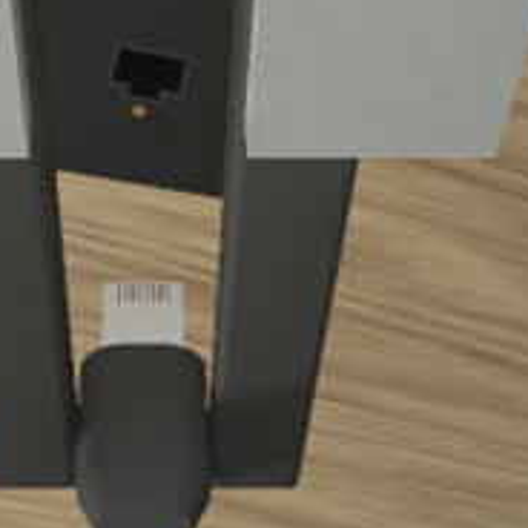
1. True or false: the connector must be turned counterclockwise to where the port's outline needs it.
False

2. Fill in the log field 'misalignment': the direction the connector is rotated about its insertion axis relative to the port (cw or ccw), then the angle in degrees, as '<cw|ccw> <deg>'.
ccw 13

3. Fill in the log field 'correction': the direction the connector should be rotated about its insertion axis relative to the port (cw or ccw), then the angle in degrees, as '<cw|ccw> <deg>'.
cw 13

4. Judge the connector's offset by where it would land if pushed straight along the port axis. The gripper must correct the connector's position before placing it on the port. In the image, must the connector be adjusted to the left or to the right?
To the right
